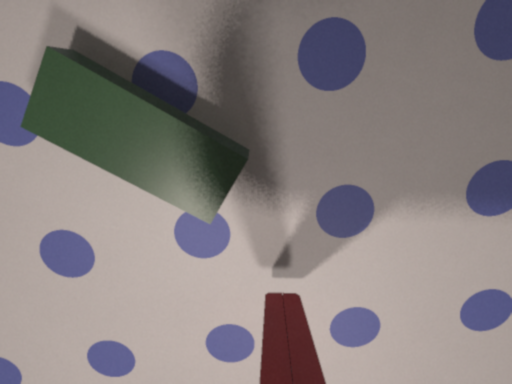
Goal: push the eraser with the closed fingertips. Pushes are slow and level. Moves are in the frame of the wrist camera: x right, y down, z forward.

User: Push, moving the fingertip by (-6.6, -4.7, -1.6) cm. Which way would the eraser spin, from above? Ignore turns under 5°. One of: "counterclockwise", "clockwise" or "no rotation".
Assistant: no rotation

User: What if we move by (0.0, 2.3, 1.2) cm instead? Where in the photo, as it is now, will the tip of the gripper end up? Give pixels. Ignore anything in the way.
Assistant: (279, 346)
